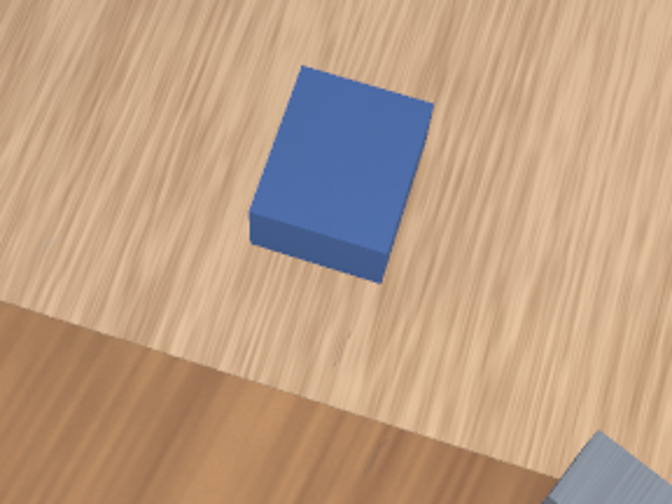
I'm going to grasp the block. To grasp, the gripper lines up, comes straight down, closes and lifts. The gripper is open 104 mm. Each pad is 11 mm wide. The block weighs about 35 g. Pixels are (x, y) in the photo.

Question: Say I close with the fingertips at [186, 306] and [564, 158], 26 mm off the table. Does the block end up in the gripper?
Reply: No.
